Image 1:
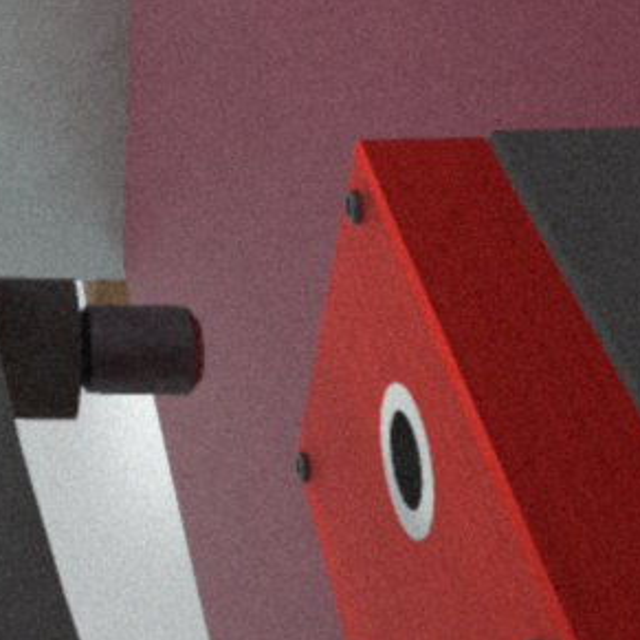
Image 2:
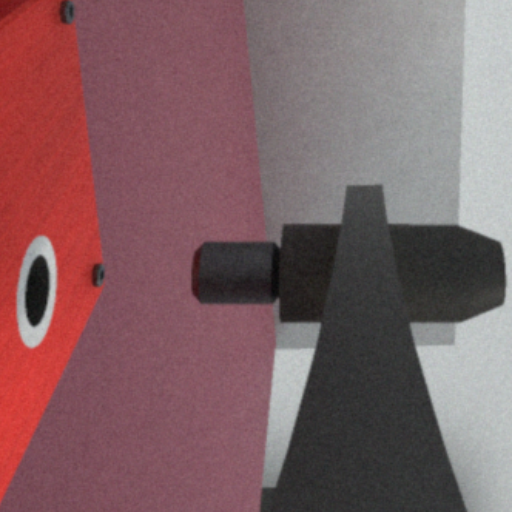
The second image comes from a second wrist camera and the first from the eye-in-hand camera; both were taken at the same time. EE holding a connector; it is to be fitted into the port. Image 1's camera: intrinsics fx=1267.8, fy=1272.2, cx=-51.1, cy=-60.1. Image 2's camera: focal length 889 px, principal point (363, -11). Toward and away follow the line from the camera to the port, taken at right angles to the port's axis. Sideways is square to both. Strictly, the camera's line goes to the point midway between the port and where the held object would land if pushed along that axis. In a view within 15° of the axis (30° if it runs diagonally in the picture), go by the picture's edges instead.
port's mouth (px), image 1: (405, 459)
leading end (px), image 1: (198, 350)
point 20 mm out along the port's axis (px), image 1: (219, 464)
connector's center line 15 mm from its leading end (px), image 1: (65, 348)
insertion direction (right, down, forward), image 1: [1.00, -0.03, 0.00]
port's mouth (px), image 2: (37, 290)
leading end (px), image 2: (194, 272)
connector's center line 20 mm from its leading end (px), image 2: (319, 272)
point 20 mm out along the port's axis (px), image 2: (173, 287)
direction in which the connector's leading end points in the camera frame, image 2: [-1.00, -0.01, -0.02]
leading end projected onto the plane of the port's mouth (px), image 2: (65, 275)
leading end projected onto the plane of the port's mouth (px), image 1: (381, 345)

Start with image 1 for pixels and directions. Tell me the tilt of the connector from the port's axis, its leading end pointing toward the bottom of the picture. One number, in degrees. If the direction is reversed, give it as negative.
+2

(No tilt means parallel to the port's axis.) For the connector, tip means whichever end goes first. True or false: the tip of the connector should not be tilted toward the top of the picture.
False

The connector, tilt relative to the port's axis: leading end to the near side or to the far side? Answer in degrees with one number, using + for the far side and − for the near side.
+1

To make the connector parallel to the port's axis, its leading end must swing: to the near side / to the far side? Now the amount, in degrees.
1° to the near side

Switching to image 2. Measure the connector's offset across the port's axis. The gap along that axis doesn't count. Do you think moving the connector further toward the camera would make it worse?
No

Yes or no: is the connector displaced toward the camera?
No
